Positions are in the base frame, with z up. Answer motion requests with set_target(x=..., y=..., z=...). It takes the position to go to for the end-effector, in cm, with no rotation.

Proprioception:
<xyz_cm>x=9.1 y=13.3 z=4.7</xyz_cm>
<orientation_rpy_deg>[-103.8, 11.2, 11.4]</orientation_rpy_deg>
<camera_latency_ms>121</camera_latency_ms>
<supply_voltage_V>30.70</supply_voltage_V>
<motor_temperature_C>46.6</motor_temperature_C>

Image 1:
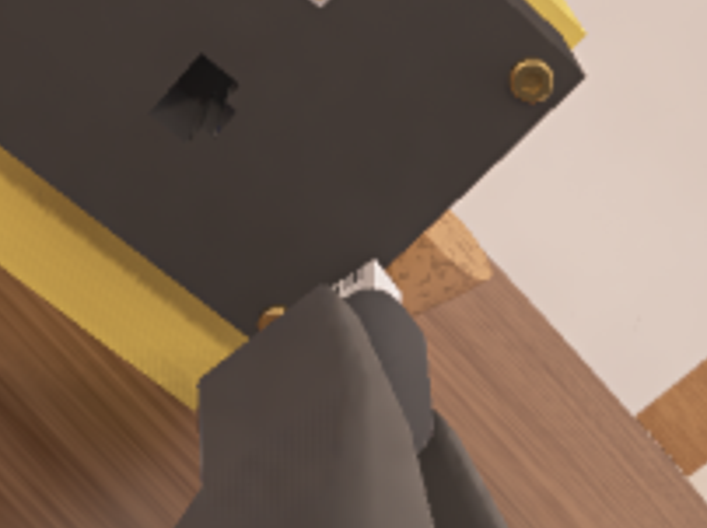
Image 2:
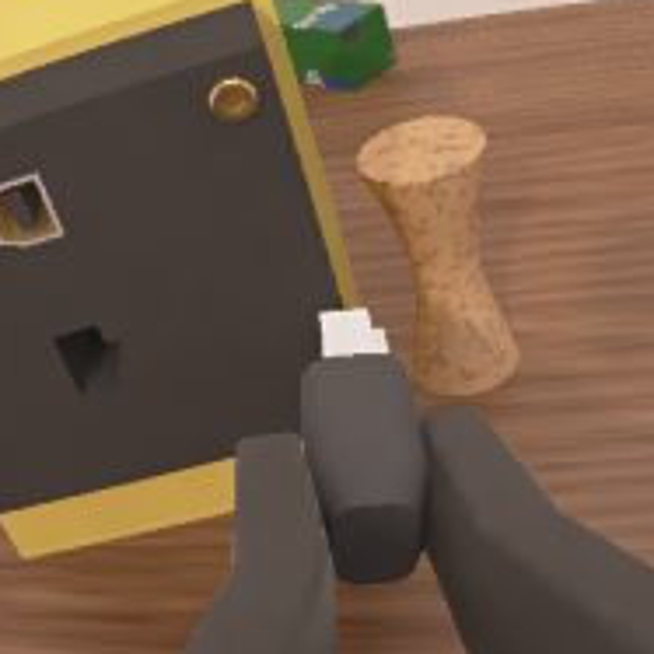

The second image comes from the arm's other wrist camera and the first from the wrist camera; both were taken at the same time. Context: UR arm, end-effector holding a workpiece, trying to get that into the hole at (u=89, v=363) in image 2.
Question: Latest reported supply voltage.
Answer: 30.70 V
